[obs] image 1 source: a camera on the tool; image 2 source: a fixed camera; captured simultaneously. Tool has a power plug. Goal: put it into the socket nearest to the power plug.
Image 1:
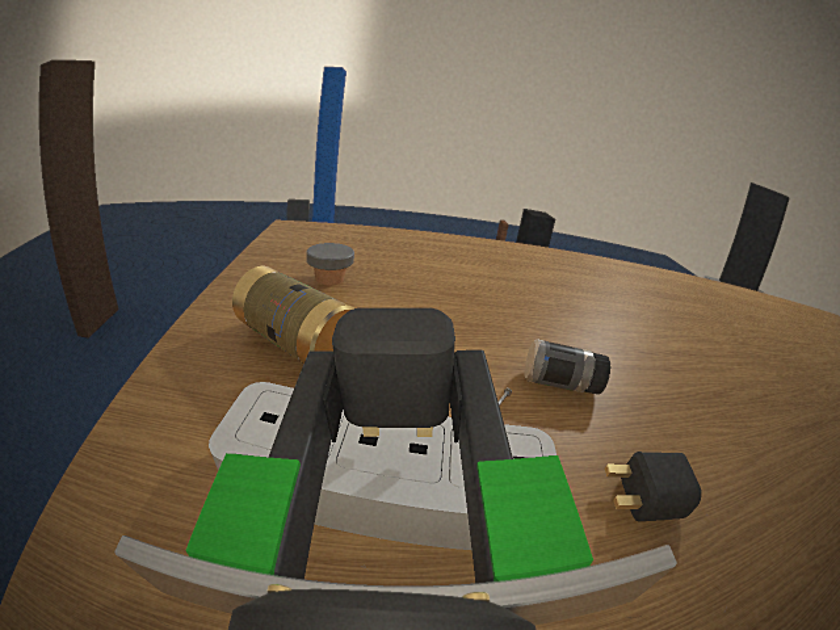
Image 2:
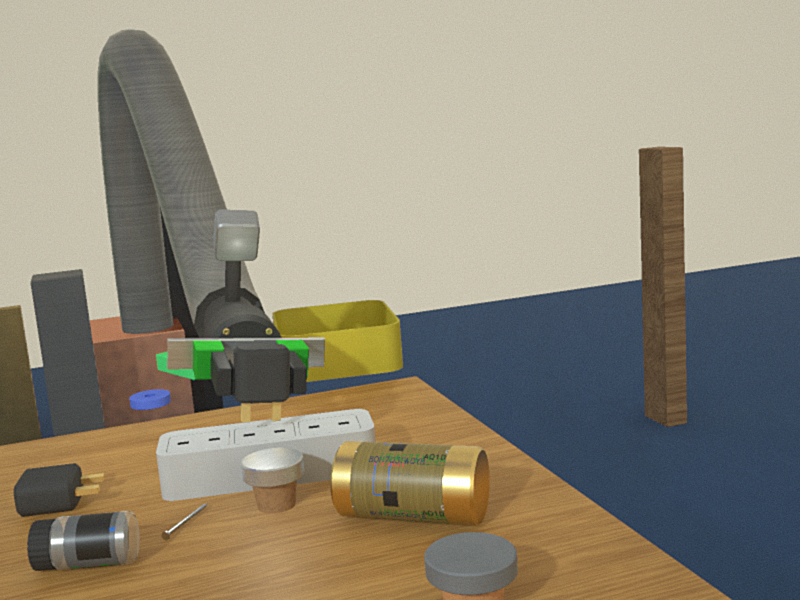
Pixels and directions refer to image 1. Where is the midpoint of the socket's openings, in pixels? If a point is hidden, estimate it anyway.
[393, 444]
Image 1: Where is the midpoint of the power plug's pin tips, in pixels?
[398, 434]
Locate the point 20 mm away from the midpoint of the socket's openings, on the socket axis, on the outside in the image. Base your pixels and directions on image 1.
[397, 412]
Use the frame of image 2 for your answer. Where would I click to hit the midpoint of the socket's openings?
[264, 433]
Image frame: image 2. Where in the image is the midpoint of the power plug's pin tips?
[261, 421]
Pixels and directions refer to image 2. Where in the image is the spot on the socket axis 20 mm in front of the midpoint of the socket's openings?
[261, 406]
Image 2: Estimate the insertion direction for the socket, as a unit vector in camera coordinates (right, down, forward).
[0.07, 0.98, 0.20]
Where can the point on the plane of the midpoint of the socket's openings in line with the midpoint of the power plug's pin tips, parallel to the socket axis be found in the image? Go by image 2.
[262, 432]
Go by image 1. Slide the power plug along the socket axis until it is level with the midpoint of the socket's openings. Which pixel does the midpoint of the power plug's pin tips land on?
[396, 447]
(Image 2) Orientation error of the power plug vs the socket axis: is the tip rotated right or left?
left
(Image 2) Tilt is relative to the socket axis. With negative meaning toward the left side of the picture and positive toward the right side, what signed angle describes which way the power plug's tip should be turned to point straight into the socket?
+7°
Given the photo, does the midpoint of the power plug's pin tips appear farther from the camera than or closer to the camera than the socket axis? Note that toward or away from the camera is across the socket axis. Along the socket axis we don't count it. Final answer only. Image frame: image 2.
farther
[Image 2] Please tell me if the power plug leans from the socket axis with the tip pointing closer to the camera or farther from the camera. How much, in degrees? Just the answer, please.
closer, 3°
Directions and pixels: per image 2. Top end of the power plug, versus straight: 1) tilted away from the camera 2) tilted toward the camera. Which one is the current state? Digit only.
1
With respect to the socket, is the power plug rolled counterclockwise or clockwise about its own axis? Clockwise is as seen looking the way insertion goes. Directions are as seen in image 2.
counterclockwise
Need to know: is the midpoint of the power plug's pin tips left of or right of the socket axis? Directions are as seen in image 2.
left
